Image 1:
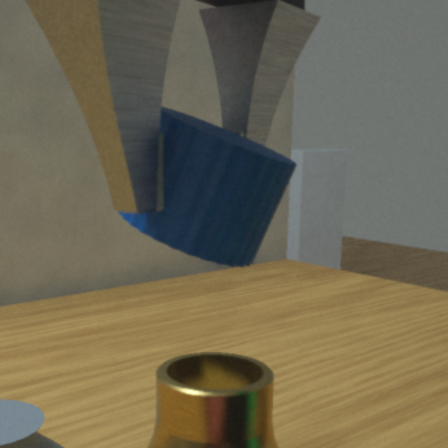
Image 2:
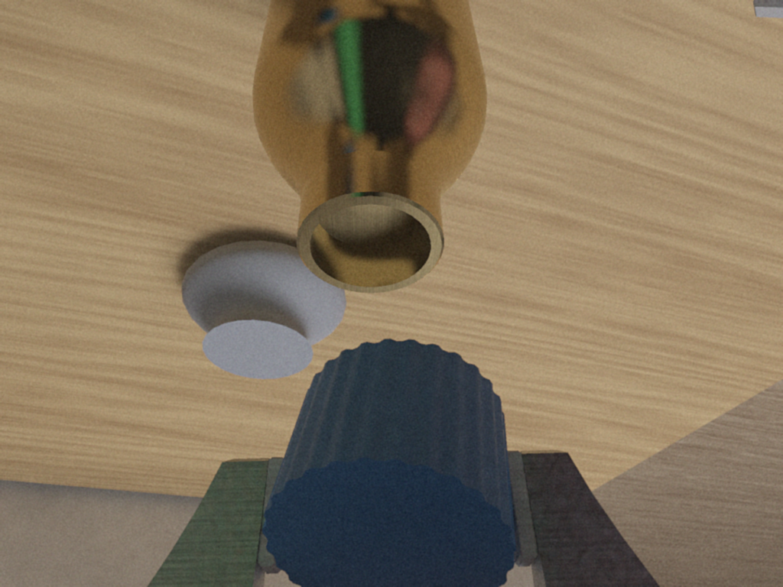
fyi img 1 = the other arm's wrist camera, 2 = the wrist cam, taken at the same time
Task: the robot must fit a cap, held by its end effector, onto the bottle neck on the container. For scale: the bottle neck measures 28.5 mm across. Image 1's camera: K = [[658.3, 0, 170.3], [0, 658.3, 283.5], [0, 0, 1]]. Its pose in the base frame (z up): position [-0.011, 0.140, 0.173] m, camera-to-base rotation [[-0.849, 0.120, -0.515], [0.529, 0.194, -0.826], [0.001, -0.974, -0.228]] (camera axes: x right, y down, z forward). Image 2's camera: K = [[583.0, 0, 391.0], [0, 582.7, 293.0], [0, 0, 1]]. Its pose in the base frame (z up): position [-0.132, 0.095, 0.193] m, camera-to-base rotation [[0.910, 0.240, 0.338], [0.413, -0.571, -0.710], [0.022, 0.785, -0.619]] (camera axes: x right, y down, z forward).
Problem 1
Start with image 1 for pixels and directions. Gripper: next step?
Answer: Swing the cap's tail end 22 degrees to the left and 4 degrees further from the camera, pivoting on its leading end. Shift the cap 7.2 mm to the right and 1.7 mm further from the camera. Then guide it straight on.
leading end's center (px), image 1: (185, 234)
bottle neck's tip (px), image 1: (214, 370)
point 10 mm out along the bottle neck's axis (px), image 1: (215, 331)
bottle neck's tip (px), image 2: (370, 249)
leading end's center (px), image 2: (403, 420)
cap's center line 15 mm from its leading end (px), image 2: (393, 493)
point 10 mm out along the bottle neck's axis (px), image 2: (370, 289)
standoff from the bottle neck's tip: 33.5 mm
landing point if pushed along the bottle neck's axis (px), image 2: (397, 266)
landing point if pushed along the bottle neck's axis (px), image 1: (184, 372)
